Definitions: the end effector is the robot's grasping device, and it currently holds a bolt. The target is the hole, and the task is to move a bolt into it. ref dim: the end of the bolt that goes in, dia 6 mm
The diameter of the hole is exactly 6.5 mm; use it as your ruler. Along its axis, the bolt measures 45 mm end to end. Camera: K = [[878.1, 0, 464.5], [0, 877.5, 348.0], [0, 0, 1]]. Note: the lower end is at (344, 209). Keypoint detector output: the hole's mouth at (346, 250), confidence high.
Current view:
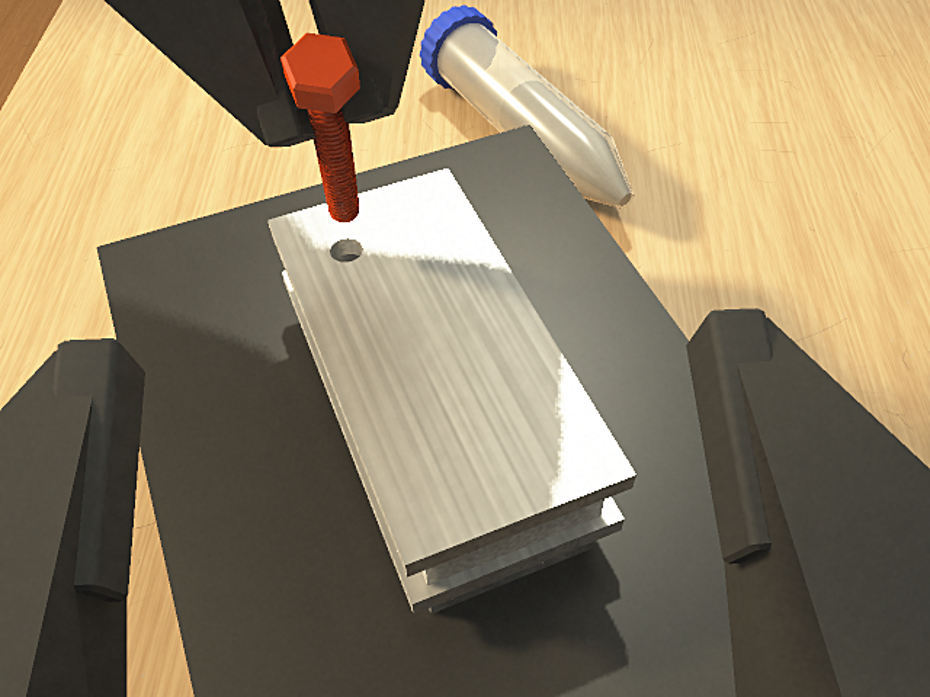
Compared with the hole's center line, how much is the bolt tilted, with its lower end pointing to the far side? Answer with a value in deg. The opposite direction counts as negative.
20
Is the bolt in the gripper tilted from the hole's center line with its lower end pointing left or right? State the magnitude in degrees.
0°
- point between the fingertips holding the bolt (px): (333, 130)
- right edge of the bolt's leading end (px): (359, 206)
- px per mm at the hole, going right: 5.2
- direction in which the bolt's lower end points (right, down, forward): [-0.05, 0.31, 0.95]
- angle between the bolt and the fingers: 63°
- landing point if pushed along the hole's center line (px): (351, 249)
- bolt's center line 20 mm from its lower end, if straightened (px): (329, 121)
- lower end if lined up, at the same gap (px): (339, 209)
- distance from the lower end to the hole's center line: 0.9 mm
